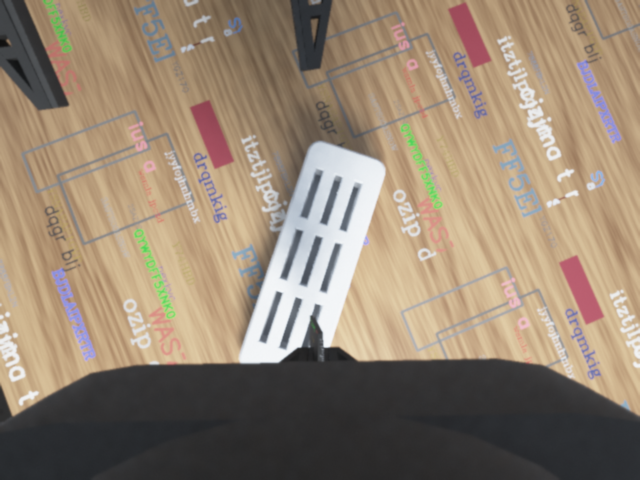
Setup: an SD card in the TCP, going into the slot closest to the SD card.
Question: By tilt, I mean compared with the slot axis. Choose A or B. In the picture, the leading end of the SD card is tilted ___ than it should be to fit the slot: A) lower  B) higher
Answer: B
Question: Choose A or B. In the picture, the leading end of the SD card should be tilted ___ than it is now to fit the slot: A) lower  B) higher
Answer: A
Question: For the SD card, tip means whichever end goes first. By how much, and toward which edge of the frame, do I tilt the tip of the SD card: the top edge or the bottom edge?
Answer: 2° toward the bottom edge
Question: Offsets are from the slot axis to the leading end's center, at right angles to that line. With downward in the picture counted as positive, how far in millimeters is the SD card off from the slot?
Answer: +2 mm
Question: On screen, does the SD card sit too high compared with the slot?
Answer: No
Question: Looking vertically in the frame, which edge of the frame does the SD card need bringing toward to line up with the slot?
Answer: The top edge
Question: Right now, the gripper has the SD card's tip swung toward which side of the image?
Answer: Left
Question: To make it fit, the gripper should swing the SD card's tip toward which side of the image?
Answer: Right
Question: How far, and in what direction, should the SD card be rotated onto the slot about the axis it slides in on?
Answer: 19 degrees clockwise
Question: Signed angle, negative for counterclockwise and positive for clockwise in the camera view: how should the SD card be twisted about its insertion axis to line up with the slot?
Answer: 19°
